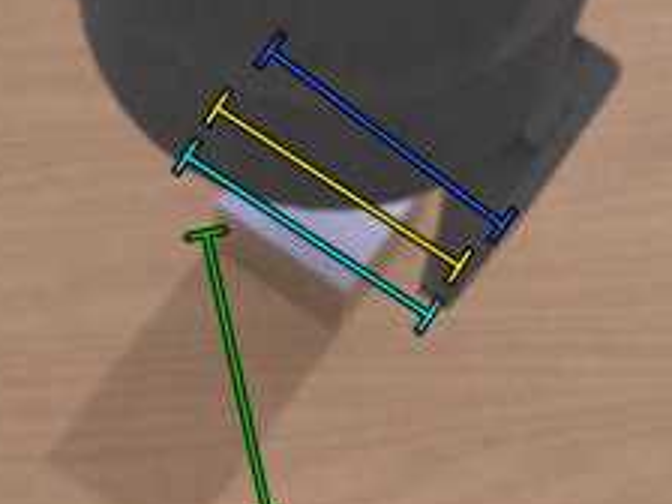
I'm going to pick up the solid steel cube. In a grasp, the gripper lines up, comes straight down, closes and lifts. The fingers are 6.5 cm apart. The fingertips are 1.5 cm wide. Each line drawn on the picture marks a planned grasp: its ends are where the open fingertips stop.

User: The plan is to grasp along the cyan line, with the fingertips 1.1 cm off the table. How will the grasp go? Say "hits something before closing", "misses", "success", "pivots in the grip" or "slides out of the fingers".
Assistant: success
